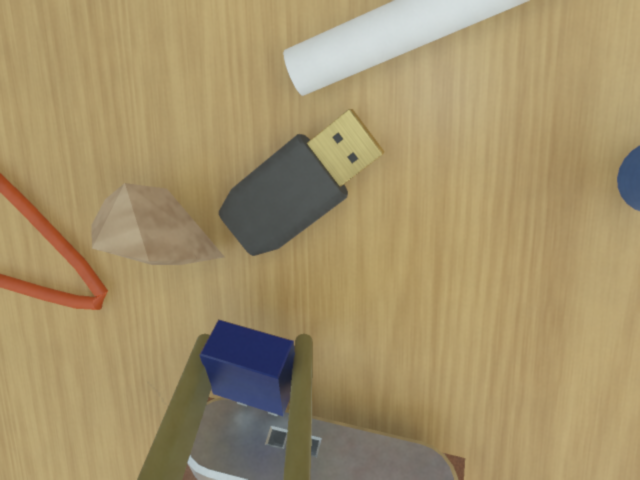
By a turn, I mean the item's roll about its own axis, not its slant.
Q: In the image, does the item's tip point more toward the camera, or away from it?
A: Away
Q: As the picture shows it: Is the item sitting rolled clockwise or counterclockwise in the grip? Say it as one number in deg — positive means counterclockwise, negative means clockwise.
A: -18
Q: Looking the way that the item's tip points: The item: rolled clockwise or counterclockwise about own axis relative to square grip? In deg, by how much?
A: Clockwise, 18°
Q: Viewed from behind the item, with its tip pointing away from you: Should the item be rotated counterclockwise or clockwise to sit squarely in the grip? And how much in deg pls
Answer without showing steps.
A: Counterclockwise, 18°
